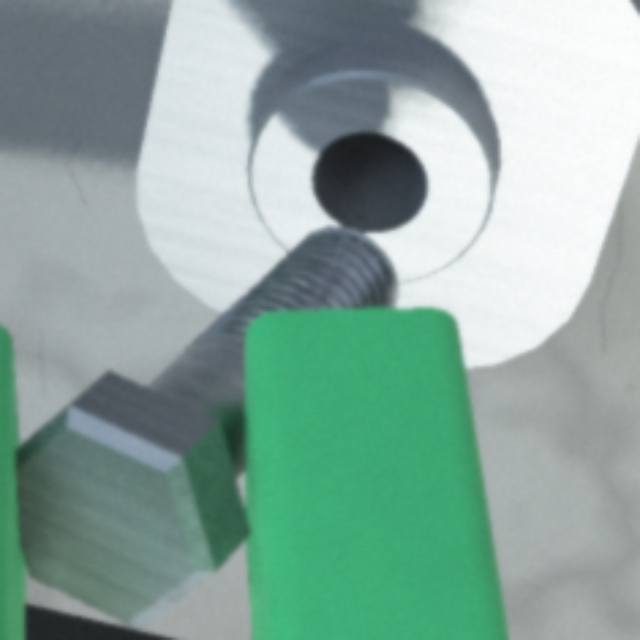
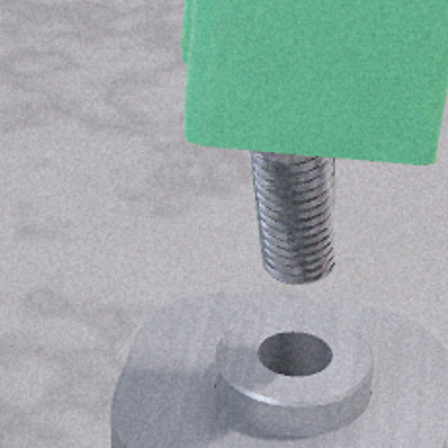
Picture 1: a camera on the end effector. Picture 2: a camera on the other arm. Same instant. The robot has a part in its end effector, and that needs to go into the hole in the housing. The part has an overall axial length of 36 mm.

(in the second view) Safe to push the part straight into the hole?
No. Tilt the part's rear end 5° right and 17° away from the camera, pivoting on its tip. Then guide it straight in.
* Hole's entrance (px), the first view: (369, 183)
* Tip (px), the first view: (346, 278)
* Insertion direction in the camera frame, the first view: [0.19, -0.60, 0.78]
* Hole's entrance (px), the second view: (295, 353)
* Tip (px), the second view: (300, 258)
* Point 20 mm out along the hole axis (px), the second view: (304, 193)
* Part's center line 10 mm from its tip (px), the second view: (295, 190)
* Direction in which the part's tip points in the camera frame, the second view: [0.06, 0.61, 0.79]
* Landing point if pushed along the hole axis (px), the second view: (294, 353)
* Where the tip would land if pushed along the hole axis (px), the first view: (369, 182)
